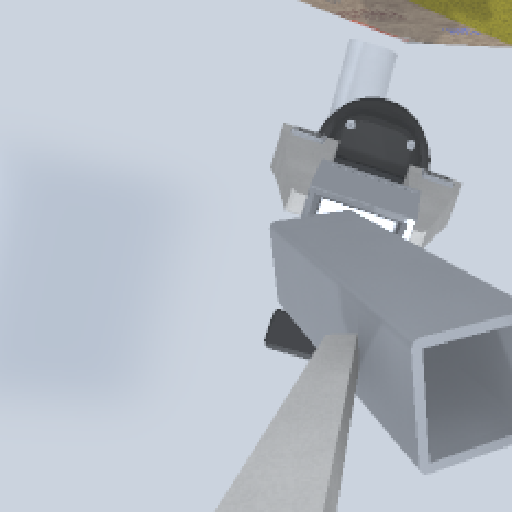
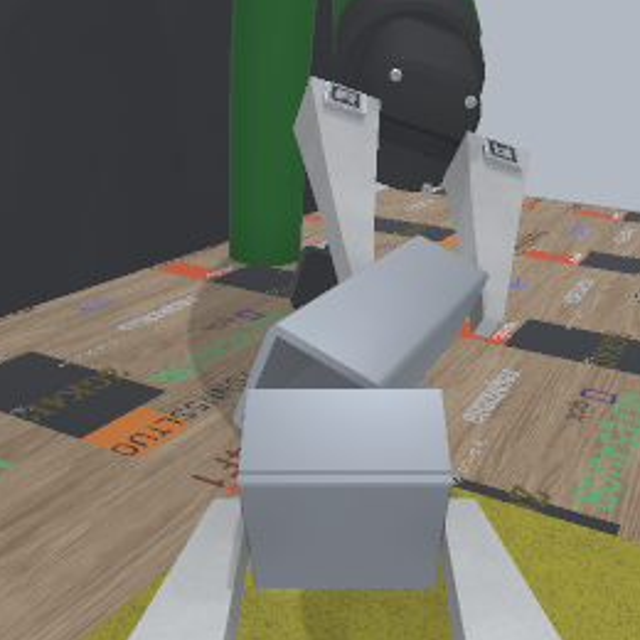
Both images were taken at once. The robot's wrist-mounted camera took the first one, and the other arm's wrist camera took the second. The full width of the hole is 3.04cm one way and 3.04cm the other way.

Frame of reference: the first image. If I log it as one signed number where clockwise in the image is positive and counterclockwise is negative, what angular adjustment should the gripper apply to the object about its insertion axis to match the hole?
19°

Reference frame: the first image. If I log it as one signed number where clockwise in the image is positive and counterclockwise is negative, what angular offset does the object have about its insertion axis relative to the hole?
-19°

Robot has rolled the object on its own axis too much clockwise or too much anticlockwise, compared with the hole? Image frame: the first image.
anticlockwise

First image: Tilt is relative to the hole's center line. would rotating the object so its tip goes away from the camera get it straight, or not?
no

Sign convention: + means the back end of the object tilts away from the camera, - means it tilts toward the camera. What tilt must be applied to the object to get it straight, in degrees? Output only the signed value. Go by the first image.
+25

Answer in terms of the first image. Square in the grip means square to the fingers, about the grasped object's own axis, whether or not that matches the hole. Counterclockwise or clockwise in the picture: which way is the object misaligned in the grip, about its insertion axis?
counterclockwise

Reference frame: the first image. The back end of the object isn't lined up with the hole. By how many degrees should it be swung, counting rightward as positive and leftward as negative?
-22°

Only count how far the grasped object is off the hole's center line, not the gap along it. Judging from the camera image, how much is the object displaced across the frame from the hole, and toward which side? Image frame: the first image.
9.6 mm toward the left
